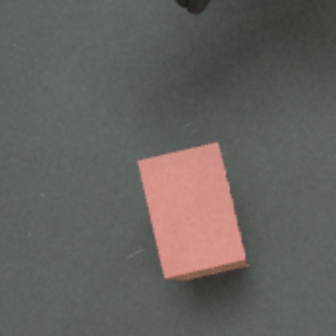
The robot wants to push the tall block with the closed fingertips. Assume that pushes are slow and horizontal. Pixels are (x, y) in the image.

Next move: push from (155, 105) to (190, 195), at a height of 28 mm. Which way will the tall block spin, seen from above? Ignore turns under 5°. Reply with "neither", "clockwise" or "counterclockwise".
neither
